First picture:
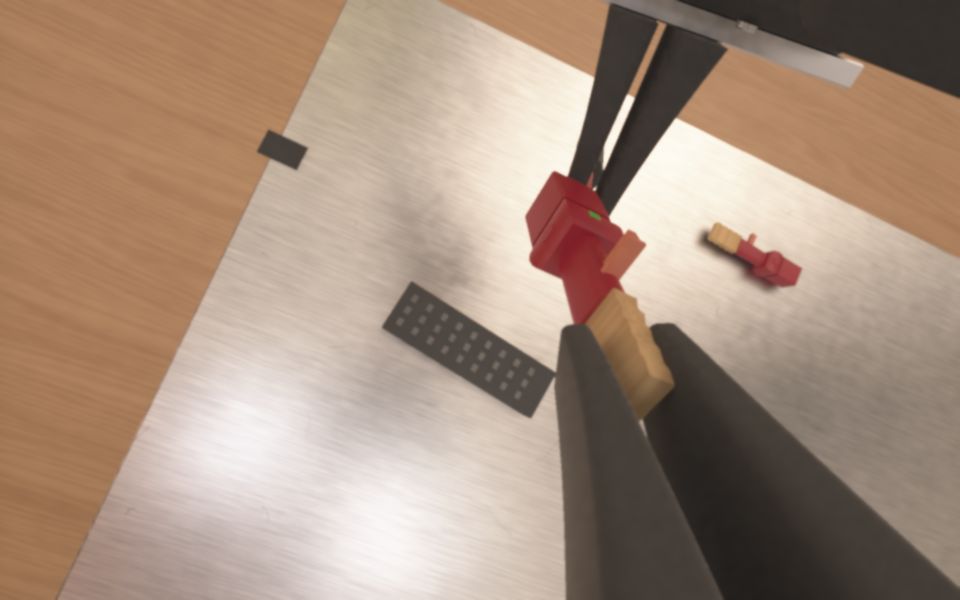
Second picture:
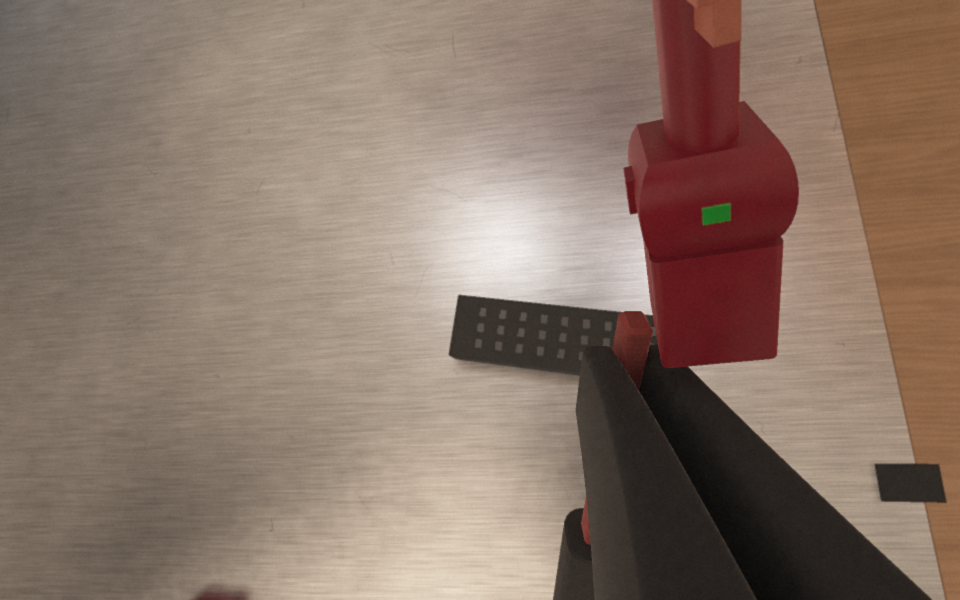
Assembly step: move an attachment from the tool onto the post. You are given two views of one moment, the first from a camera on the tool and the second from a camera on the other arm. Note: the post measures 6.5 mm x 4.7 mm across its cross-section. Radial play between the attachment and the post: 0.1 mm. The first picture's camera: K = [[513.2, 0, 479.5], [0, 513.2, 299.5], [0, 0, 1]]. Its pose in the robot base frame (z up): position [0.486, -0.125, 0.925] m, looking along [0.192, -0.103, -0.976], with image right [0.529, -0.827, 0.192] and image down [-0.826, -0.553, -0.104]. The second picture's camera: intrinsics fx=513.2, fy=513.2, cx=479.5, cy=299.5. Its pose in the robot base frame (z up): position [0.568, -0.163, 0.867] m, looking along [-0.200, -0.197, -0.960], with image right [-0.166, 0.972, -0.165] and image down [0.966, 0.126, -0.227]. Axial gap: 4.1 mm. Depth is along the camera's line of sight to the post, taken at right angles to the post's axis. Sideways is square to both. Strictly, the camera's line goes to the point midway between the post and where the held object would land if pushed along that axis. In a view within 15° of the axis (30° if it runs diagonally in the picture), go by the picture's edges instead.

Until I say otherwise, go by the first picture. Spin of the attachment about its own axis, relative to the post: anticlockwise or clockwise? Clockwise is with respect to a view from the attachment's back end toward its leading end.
clockwise
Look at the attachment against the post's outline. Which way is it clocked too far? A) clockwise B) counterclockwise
A
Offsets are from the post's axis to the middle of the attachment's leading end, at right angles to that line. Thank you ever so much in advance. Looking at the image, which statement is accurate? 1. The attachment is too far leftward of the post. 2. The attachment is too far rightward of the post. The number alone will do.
1
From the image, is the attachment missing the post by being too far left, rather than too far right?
Yes
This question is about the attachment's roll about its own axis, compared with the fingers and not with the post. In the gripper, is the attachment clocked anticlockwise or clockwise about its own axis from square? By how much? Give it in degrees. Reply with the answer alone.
26.9° clockwise
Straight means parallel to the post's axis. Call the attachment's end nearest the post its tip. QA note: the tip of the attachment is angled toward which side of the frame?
Left
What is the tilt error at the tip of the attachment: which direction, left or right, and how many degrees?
Left, 14.9°
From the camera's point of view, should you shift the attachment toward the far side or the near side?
The far side
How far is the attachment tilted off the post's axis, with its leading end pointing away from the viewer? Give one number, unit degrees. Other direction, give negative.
-3.6
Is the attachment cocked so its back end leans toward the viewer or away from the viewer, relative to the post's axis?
away
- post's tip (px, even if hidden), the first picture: [576, 232]
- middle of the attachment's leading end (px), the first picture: [559, 204]
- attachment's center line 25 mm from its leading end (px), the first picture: [575, 246]
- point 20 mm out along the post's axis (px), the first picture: [571, 259]
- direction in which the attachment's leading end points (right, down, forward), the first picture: [-0.03, -0.57, 0.82]
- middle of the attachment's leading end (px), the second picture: [707, 327]
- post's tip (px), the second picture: [636, 319]
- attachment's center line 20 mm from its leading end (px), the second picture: [702, 210]
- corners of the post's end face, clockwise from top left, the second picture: [623, 311], [641, 310], [649, 327], [630, 328]
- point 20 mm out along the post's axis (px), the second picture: [658, 210]
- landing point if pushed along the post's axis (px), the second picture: [701, 348]
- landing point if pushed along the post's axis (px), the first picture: [560, 200]
